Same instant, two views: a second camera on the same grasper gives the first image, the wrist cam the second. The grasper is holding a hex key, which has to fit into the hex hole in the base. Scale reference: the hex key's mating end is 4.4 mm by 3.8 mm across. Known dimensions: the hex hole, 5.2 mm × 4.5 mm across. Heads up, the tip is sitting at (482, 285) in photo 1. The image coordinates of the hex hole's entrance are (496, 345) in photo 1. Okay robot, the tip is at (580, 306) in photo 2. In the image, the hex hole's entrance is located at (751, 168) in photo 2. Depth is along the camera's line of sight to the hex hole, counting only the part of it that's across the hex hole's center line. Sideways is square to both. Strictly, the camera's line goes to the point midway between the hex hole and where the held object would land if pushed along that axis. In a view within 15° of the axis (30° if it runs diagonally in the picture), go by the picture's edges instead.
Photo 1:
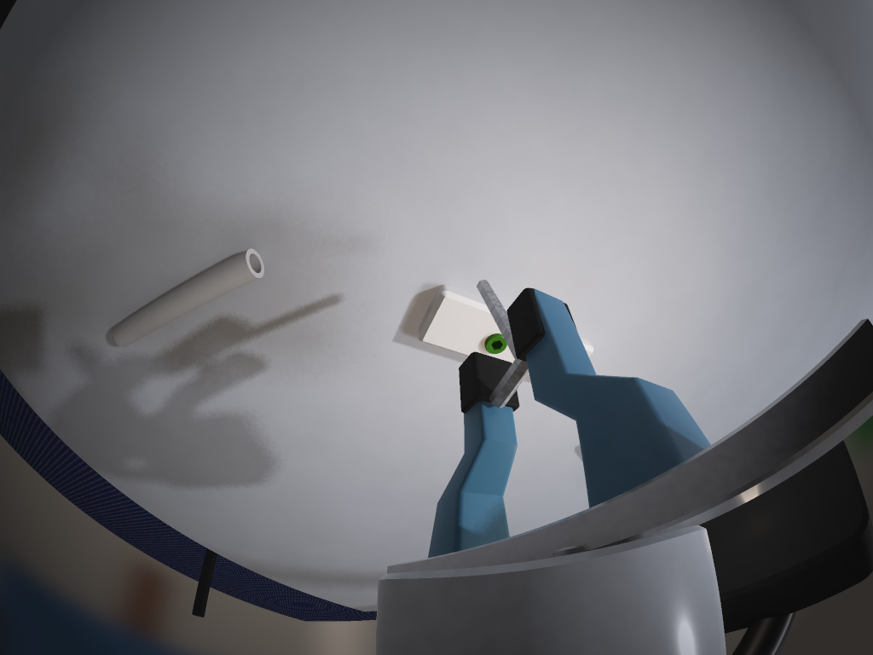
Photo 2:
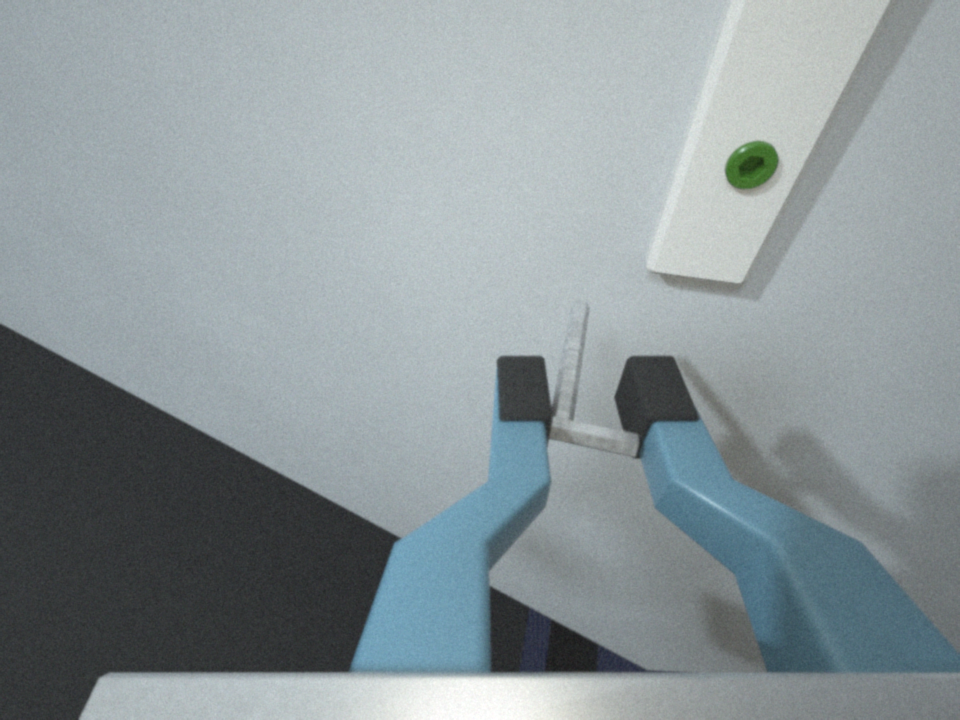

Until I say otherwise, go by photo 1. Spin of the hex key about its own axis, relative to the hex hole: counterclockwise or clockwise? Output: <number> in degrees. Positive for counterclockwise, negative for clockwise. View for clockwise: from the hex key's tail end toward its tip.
0
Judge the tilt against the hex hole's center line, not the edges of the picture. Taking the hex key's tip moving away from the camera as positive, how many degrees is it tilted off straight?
-2°
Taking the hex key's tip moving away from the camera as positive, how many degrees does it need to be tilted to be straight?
2°
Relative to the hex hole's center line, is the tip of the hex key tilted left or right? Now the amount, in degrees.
3 degrees left
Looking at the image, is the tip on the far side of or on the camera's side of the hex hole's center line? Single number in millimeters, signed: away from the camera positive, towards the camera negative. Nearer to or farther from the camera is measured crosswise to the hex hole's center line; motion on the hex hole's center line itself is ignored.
-40.7
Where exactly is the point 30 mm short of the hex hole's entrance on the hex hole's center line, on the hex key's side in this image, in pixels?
(515, 394)
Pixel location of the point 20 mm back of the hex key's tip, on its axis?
(502, 318)
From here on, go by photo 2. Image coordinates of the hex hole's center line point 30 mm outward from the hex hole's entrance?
(780, 244)
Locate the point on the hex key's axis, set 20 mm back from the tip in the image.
(571, 362)
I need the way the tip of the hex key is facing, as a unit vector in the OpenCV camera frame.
[0.26, -0.67, 0.70]
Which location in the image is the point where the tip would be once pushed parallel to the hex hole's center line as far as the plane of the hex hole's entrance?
(587, 259)
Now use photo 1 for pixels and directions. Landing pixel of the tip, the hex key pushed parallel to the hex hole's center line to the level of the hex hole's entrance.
(471, 260)
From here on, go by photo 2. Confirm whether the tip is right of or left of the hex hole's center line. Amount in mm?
37.1 mm left
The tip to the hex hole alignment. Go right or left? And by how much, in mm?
37.1 mm right
